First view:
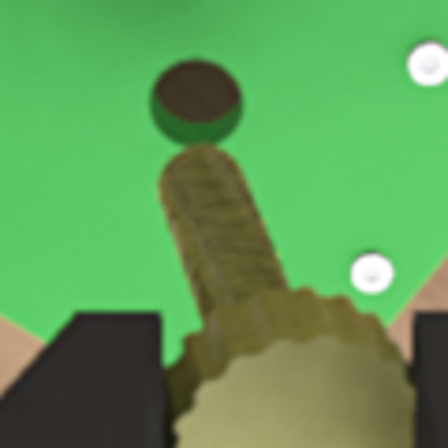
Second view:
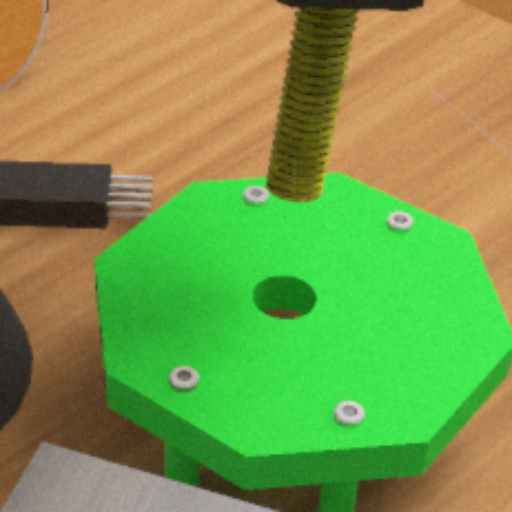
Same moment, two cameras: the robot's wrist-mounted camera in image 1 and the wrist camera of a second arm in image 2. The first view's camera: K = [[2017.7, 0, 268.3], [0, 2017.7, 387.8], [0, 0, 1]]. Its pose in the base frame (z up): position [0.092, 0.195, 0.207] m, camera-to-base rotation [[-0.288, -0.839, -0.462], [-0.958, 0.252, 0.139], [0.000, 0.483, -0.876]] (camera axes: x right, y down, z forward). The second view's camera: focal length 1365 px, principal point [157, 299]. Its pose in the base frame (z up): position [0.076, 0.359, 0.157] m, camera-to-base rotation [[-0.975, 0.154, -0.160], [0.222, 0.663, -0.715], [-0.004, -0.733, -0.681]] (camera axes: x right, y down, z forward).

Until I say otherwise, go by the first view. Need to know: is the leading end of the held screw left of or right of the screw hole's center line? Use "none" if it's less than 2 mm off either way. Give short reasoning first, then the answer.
Tip at [199, 182], screw hole at [196, 104]
Gap along the axis ≈ 18.9 mm
Pushed straight in, it lands at [205, 105]
Its miss has a component of 9.0 px right
Scale that way ≈ 10.36 px/mm
Offset = 9.0 / 10.36 = 0.9 mm
Answer: none
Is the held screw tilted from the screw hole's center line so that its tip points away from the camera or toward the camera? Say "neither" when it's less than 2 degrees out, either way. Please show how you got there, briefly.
Tip at [199, 182]
30 mm back along its center line: [271, 370]
If it were straight, that would be at [187, 338]
The difference has a component of 30.0 px away from the camera
At about 11.64 px/mm, that's 30.0 / 11.64 = 2.6 mm
Its tail end leans asin(2.6 / 30) = 5° that way, so its tip points toward the camera
Answer: toward
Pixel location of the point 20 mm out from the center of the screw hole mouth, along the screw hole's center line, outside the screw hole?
[189, 185]
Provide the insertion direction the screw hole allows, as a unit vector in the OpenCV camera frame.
[0.00, -0.48, 0.88]
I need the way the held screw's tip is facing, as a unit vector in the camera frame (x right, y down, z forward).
[-0.21, -0.56, 0.80]
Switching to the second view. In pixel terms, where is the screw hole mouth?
[284, 296]
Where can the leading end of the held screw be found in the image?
[293, 190]
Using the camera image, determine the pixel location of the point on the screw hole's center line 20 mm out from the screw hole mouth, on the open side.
[293, 187]
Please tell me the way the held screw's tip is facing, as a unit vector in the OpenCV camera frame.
[-0.12, 0.85, 0.51]
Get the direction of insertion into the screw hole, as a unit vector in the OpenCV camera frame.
[0.00, 0.73, 0.68]
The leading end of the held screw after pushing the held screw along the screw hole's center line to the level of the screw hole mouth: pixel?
[285, 292]
